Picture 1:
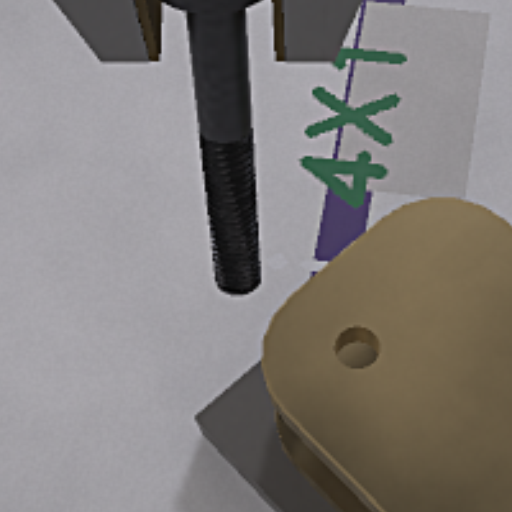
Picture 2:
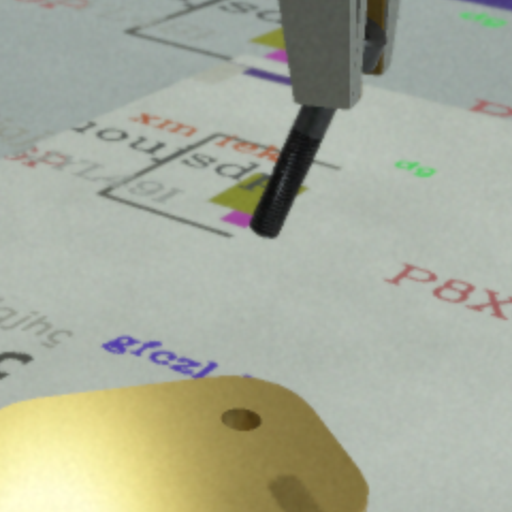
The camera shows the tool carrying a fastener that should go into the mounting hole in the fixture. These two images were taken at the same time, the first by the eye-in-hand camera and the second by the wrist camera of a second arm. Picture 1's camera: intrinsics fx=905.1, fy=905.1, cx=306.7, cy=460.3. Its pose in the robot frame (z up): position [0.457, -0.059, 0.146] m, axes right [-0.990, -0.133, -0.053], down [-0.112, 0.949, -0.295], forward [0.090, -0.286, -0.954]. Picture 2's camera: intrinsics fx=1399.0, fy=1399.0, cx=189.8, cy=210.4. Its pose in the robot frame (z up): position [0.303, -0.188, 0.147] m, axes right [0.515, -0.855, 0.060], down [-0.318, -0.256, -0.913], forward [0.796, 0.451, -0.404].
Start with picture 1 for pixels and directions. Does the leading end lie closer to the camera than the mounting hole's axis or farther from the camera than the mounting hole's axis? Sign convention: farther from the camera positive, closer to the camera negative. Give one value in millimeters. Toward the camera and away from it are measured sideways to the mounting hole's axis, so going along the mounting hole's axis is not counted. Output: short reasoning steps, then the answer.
Picture 1: leading end at x=238, y=280, mounting hole at x=357, y=347
Picture 2: leading end at x=263, y=229, mounting hole at x=241, y=419
Let g be the gap along the axis, d the offset away from picture 1's camera, and s the offset to the right in picture 1
s ≈ -12.9 mm
In picture 1 it looks 7.1 mm out along the axis: 0.41 g + 0.9 d + 0.12 s = 7.1
In picture 2 it looks 28.4 mm out along the axis: 0.85 g - 0.11 d - 0.52 s = 28.4
Solving: g = 25.3 mm, d = -1.9 mm
Answer: -1.9
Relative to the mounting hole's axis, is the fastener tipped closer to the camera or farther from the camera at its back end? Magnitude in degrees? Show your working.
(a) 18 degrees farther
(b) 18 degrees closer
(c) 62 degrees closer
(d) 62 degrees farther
Leading end at x=238, y=280
20 mm back along its center line: x=224, y=111
If it were straight, that would be at x=208, y=166
The difference has a component of 59.8 px farther from the camera
At about 9.78 px/mm, that's 59.8 / 9.78 = 6.1 mm
Its back end leans asin(6.1 / 20) = 18° that way, so its leading end points closer to the camera
Answer: a
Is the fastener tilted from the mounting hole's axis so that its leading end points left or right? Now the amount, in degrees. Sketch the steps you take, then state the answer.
Leading end at x=238, y=280
20 mm back along its center line: x=224, y=111
If it were straight, that would be at x=208, y=166
The difference has a component of 19.8 px right
At about 11.56 px/mm, that's 19.8 / 11.56 = 1.7 mm
Its back end leans asin(1.7 / 20) = 5° that way, so its leading end points left
Answer: Left, 5 degrees
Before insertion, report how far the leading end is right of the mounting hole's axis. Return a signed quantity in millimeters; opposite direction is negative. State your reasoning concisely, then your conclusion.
Leading end at x=238, y=280, mounting hole at x=357, y=347
Gap along the axis ≈ 25.3 mm
Pushed straight in, it lands at x=262, y=373
Its miss has a component of 97.5 px left
Scale that way ≈ 7.53 px/mm
Offset = 97.5 / 7.53 = 12.9 mm
Answer: -12.9
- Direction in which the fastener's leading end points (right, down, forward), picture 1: [0.00, 0.58, 0.81]
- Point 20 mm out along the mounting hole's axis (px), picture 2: x=251, y=300
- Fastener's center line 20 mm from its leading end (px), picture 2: x=313, y=120
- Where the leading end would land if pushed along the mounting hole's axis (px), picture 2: x=250, y=375
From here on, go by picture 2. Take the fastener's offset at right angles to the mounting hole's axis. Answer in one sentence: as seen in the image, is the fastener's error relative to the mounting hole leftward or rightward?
Its error is rightward.
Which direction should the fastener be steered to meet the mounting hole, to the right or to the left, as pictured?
It should be steered to the left.
